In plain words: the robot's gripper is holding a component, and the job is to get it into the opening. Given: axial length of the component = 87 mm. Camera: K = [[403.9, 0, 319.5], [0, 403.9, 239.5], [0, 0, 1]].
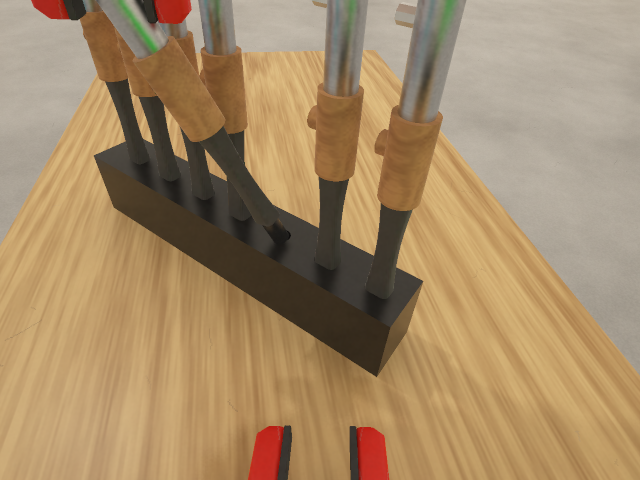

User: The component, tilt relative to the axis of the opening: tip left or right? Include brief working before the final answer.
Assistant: Tip at (281, 238)
50 mm back along its center line: (188, 101)
If it were straight, that would be at (276, 80)
The difference has a component of 89.6 px left
At about 4.37 px/mm, that's 89.6 / 4.37 = 20.5 mm
Its rear end leans asin(20.5 / 50) = 24° that way, so its tip points right
So: Right

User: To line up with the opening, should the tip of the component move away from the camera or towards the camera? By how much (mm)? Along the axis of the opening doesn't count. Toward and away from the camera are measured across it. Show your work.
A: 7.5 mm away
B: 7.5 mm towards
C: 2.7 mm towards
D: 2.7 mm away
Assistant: Tip at (281, 238), opening at (281, 235)
Gap along the axis ≈ 1.2 mm
Pushed straight in, it lands at (281, 241)
Its miss has a component of 5.7 px towards the camera
Scale that way ≈ 2.12 px/mm
Offset = 5.7 / 2.12 = 2.7 mm
So: D

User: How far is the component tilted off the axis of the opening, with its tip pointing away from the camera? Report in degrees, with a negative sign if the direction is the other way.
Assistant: +2
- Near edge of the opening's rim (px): (281, 241)
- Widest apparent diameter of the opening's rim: 19 px
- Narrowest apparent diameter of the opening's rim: 12 px
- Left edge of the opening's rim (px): (272, 235)
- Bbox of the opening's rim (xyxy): [272, 229, 290, 241]
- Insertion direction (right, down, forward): [-0.04, 0.73, 0.68]
